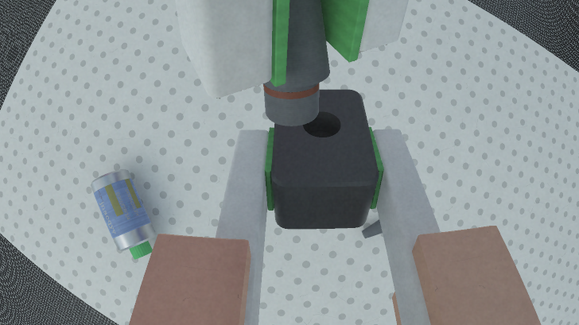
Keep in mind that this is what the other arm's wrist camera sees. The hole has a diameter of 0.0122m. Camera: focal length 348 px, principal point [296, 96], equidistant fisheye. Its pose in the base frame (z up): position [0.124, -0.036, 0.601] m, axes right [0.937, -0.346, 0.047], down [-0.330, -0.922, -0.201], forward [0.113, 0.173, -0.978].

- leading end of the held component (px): [292, 112]
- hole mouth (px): [321, 124]
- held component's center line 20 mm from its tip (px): [289, 14]
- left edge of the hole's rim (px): [302, 123]
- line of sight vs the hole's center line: 47.3°
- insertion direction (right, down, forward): [0.00, 0.78, 0.62]
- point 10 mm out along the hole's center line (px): [323, 99]
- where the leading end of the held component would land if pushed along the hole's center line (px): [293, 198]
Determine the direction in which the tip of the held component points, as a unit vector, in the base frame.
[-0.22, -0.75, -0.62]
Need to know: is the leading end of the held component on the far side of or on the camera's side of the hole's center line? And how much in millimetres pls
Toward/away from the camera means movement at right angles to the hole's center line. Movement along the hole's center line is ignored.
camera's side, 29 mm
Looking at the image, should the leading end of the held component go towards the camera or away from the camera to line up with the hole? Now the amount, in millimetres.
away, 29 mm
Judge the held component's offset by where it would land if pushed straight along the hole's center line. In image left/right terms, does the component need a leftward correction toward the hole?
No
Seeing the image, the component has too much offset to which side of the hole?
The left
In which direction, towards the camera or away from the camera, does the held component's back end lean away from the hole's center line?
away
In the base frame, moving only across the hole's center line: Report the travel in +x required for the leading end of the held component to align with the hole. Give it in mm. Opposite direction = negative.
17
